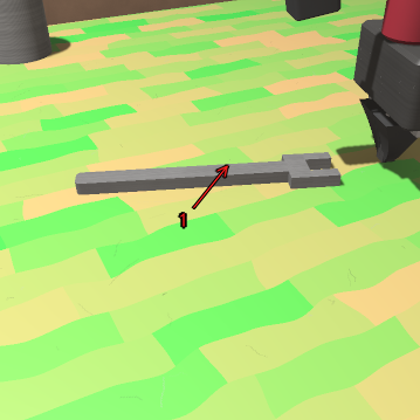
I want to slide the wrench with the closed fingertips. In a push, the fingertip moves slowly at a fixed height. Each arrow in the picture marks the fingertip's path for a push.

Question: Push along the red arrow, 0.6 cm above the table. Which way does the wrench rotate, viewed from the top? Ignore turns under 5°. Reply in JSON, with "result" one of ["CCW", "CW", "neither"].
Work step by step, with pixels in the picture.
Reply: The push goes from (193, 207) to (226, 166).
In the picture, it goes mostly up.
The center of mass is at (219, 175).
The push's line passes through the center of mass.
Pushing up, through the center of mass, slides it with almost no turn.
Answer: {"result": "neither"}
